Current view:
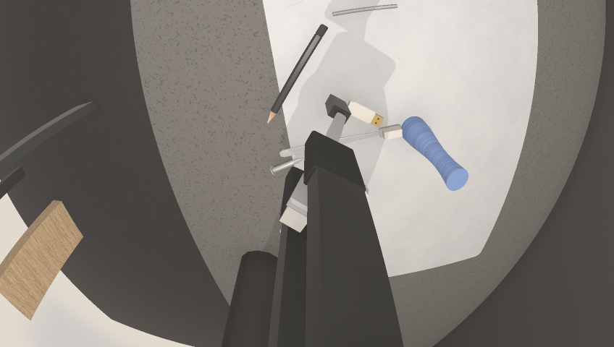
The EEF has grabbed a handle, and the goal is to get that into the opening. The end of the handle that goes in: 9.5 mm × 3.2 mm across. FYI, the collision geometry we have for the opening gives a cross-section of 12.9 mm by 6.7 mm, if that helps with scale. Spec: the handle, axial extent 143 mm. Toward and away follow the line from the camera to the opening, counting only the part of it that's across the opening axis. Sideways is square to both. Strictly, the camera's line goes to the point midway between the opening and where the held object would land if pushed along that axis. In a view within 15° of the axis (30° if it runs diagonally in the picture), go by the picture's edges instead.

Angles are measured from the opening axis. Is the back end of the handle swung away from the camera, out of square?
No
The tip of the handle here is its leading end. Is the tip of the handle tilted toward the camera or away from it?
away
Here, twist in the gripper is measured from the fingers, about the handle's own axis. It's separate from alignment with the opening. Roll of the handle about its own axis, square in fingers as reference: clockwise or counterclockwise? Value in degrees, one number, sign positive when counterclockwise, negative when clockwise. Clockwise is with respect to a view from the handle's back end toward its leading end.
-0.1
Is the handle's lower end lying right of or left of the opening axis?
Right
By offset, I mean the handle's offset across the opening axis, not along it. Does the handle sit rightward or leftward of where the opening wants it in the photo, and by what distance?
Rightward, 1.6 mm
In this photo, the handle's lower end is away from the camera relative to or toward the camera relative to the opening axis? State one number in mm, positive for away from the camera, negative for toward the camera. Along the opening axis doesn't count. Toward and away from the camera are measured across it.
-1.7
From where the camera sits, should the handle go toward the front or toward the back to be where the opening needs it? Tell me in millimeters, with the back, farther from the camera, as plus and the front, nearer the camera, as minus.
+1.7 mm
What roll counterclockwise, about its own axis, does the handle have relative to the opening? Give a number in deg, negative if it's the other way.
0.0
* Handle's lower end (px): (341, 115)
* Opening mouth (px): (339, 114)
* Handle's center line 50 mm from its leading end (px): (335, 131)
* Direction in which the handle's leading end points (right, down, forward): [0.24, -0.42, 0.88]
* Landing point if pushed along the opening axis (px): (340, 112)
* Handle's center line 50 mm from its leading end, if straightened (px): (350, 138)
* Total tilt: 13.8°
